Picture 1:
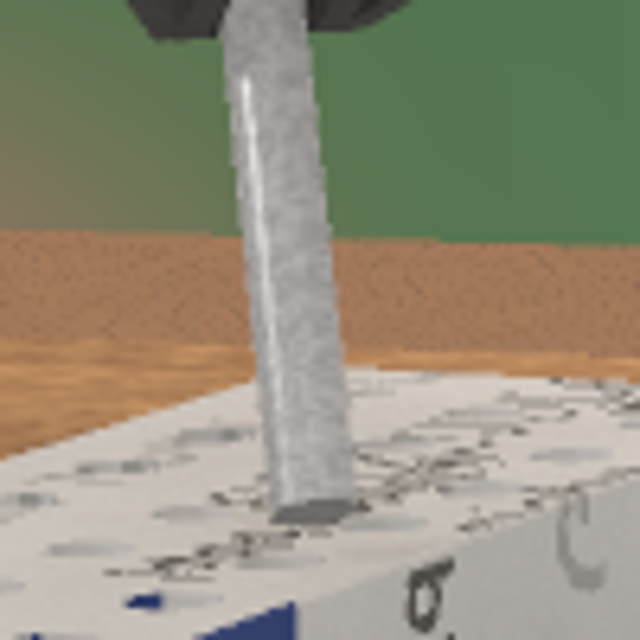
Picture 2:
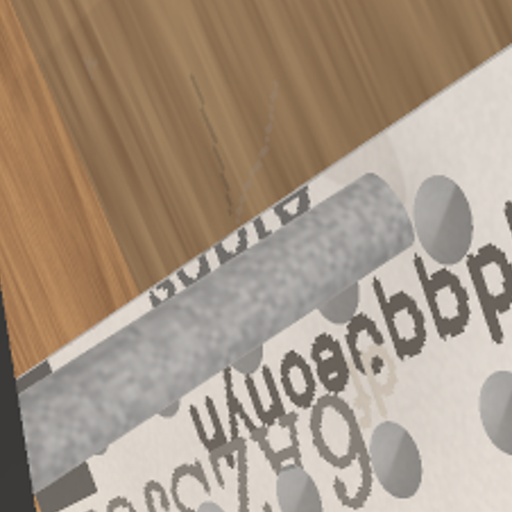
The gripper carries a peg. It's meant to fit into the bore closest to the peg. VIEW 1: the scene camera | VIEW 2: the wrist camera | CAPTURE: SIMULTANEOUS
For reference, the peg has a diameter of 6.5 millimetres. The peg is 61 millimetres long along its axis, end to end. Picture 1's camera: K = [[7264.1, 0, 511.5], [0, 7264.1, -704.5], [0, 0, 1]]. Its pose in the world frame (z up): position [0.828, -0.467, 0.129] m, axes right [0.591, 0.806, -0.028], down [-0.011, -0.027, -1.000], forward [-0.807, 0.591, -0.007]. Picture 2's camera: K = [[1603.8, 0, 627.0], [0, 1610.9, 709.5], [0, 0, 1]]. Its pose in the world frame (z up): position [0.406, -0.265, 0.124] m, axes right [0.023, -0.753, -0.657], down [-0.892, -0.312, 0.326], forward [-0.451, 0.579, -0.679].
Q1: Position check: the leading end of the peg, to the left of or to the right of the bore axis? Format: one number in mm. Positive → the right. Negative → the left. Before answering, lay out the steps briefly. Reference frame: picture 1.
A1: Tip at [314, 512], bore at [279, 561]
Gap along the axis ≈ 3.4 mm
Pushed straight in, it lands at [316, 558]
Its miss has a component of 36.6 px to the right
Scale that way ≈ 13.48 px/mm
Offset = 36.6 / 13.48 = 2.7 mm
=> 2.7
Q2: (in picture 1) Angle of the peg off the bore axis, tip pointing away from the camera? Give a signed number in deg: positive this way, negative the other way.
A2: -27
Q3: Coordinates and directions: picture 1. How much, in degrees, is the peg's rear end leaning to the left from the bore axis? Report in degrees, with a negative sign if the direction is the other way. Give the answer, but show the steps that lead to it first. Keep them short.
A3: Tip at [314, 512]
30 mm back along its center line: [274, 133]
If it were straight, that would be at [303, 109]
The difference has a component of 29.2 px to the left
At about 13.31 px/mm, that's 29.2 / 13.31 = 2.2 mm
Its rear end leans asin(2.2 / 30) = 4° that way, so its tip points to the right
=> 4
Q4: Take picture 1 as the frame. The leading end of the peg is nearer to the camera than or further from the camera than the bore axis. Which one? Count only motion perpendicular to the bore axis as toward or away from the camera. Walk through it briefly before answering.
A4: Picture 1: tip at [314, 512], bore at [279, 561]
Picture 2: tip at [388, 210], bore at [442, 220]
Let g be the gap along the axis, d the offset away from picture 1's camera, and s the offset to the right in picture 1
s ≈ 2.7 mm
In picture 1 it looks 3.5 mm out along the axis: 0.98 g + 0.18 d = 3.5
In picture 2 it looks -1.5 mm across the axis (down is positive): 0.67 d - 0.74 s = -1.5
Solving: g = 3.4 mm, d = 0.7 mm
=> further
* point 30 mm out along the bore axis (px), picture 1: [268, 157]
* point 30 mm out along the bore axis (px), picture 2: [122, 273]
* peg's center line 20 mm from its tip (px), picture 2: [184, 341]
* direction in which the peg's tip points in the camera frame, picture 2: [0.74, -0.60, 0.30]
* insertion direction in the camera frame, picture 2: [0.66, -0.33, 0.68]
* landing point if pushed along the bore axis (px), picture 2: [419, 205]
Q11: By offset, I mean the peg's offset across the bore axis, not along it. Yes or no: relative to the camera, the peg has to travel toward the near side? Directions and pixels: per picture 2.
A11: Yes
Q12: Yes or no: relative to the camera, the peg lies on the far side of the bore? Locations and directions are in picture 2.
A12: Yes
